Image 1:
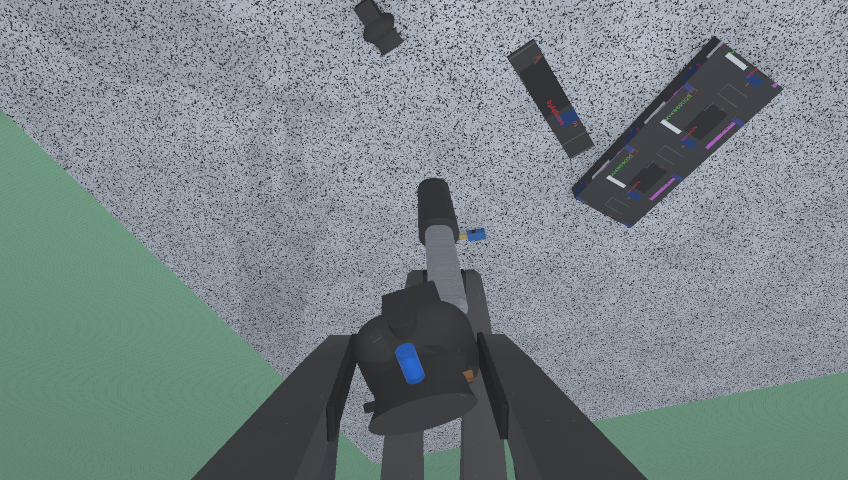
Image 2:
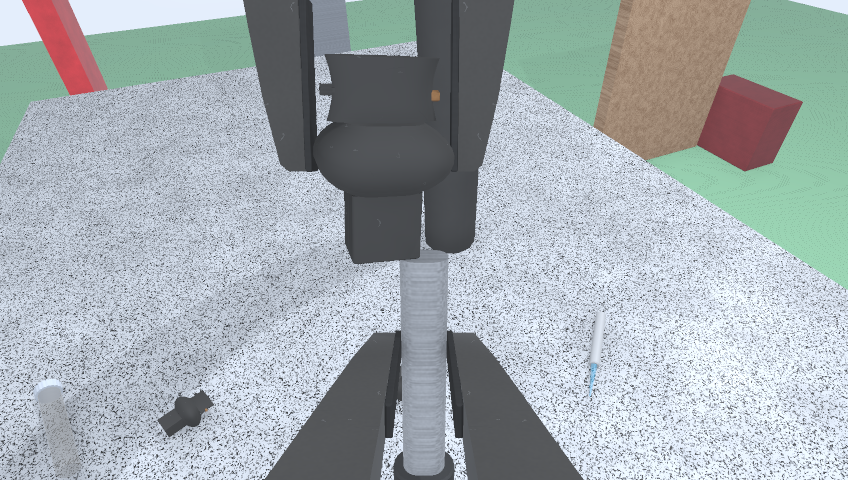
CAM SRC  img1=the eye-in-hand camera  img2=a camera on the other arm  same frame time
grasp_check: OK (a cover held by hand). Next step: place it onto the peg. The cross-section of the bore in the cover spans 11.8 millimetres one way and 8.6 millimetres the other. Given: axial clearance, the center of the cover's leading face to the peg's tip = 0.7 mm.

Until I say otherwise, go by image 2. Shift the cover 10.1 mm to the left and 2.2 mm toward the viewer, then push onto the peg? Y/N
No. That move goes the wrong way. Swing the cover's rear end 2° to the left and 3° away from the viewer, pivoting on its leading end. Turn it 17° clockwise, as seen from its rear end. Shift the cover 10.1 mm to the right and 2.2 mm toward the viewer. Then push it straight on.
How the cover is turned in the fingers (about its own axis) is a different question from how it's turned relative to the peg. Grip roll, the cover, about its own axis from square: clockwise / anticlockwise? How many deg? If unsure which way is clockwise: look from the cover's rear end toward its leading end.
anticlockwise, 17°
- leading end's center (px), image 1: (413, 305)
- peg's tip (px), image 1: (448, 308)
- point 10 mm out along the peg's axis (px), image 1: (450, 326)
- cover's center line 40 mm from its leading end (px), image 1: (421, 401)
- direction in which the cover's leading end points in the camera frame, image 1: [-0.06, -0.40, 0.91]
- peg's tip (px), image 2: (424, 256)
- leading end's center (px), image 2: (381, 250)
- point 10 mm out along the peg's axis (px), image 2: (424, 215)
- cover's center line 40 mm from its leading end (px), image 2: (383, 75)
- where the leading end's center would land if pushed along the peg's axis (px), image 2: (381, 253)
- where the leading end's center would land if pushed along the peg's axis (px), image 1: (413, 303)
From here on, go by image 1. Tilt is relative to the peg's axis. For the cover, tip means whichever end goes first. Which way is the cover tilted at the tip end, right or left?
Left
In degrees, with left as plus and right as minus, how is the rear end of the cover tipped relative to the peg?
-2°
